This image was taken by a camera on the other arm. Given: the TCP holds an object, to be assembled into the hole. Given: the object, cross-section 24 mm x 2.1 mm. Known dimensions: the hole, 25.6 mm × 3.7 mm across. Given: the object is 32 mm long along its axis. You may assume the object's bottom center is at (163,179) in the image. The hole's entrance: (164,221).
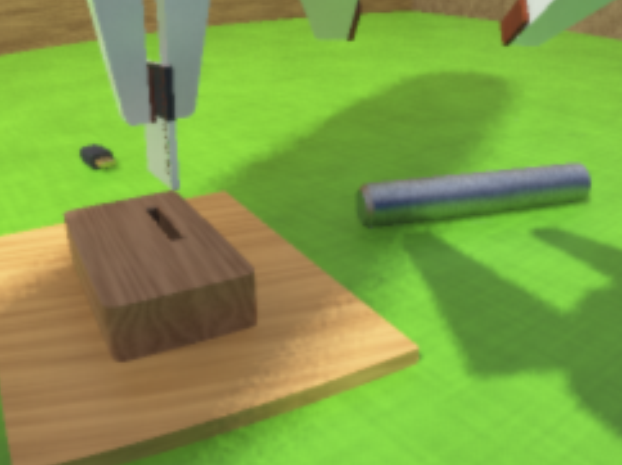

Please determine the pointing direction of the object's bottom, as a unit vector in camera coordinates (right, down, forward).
[0.02, 0.95, 0.31]
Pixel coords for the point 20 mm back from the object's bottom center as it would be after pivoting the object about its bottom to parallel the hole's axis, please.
(156,108)
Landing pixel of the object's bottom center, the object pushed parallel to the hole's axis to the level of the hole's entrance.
(167,221)
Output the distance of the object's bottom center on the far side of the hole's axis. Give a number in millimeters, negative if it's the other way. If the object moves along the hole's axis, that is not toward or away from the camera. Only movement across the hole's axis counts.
0.3
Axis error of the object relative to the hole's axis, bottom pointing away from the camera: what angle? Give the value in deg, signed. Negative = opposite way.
-4
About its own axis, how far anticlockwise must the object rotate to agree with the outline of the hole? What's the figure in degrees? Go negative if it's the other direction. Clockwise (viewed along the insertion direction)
0
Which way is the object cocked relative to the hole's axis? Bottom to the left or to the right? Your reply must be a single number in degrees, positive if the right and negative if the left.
-1
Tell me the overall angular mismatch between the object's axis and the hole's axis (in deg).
4
